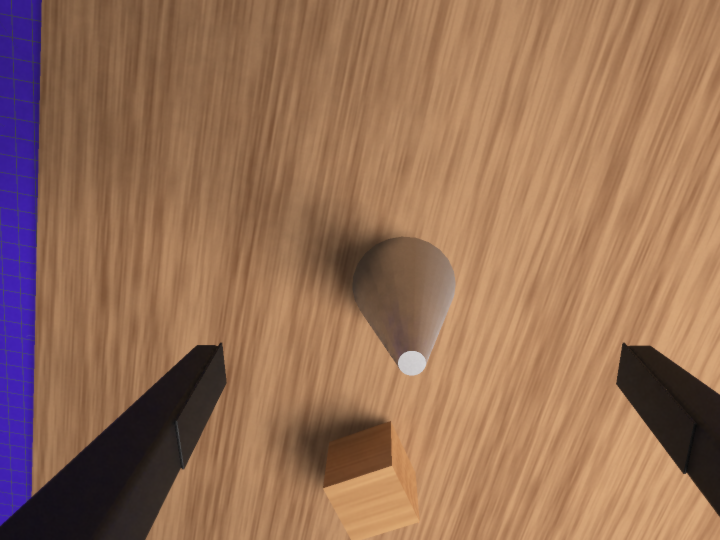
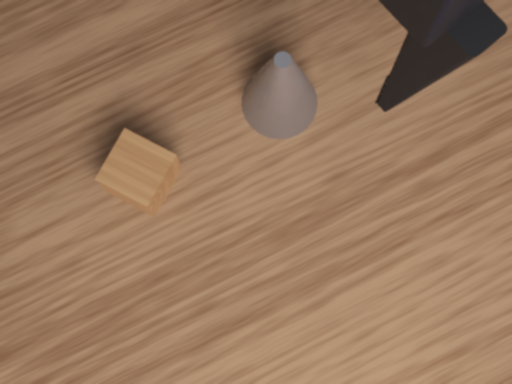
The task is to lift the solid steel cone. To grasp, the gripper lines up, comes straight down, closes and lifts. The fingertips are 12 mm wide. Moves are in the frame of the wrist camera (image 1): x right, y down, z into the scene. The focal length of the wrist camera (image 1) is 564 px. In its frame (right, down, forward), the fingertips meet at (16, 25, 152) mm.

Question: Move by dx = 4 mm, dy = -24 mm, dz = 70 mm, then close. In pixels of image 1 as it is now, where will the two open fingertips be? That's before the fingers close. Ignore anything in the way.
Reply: (277, 272) and (547, 271)

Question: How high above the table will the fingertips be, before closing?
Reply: 27 mm

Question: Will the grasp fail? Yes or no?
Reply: Yes

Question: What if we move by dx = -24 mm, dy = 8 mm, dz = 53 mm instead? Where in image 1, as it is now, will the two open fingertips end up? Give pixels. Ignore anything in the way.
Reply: (193, 361) and (485, 362)

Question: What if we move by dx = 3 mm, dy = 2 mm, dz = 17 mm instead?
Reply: (247, 360) and (602, 361)

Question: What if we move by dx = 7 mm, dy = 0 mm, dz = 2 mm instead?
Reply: (251, 361) and (641, 362)

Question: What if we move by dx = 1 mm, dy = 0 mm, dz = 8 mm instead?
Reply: (234, 358) and (609, 358)

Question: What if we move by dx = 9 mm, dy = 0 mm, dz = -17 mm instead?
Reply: (245, 374) and (690, 375)

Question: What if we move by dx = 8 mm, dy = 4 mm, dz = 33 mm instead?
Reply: (271, 359) and (595, 360)

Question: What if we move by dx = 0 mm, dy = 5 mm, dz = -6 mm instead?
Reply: (219, 386) and (628, 388)

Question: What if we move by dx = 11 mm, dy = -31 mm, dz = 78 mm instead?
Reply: (297, 256) and (558, 254)
